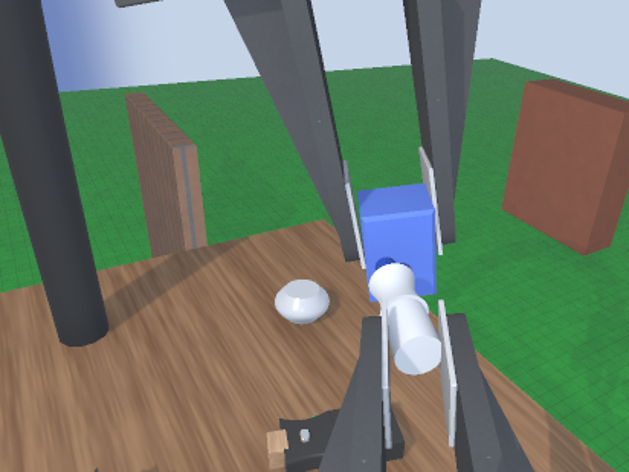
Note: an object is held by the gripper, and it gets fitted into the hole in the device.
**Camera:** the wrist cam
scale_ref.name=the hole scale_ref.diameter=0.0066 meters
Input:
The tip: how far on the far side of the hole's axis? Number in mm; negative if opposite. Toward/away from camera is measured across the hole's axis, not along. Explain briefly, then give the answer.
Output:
Tip at (385, 265), hole at (400, 272)
Gap along the axis ≈ 0.9 mm
Pushed straight in, it lands at (384, 263)
Its miss has a component of 11.3 px to the near side
Scale that way ≈ 2.7 px/mm
Offset = 11.3 / 2.7 = 4.2 mm
Final answer: -4.2
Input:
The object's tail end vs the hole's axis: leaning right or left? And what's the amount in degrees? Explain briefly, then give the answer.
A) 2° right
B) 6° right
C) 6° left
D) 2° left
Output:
Tip at (385, 265)
30 mm back along its center line: (410, 332)
If it were straight, that would be at (398, 338)
The difference has a component of 13.4 px right
At about 4.08 px/mm, that's 13.4 / 4.08 = 3.3 mm
Its tail end leans asin(3.3 / 30) = 6° that way, so its tip points left
Final answer: B
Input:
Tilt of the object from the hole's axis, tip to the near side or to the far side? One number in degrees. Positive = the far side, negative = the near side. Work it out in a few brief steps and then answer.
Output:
Tip at (385, 265)
30 mm back along its center line: (410, 332)
If it were straight, that would be at (398, 338)
The difference has a component of 3.1 px to the near side
At about 2.93 px/mm, that's 3.1 / 2.93 = 1.1 mm
Its tail end leans asin(1.1 / 30) = 2° that way, so its tip points to the far side
Final answer: +2
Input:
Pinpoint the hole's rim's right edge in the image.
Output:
(411, 269)
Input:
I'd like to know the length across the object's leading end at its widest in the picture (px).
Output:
21 px
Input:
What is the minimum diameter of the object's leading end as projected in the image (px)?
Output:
17 px
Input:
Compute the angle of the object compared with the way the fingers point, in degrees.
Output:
12°
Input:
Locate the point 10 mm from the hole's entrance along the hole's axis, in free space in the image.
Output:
(405, 293)
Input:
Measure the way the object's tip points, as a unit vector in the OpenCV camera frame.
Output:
[-0.20, -0.52, 0.83]
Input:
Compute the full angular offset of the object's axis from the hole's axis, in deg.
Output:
7°
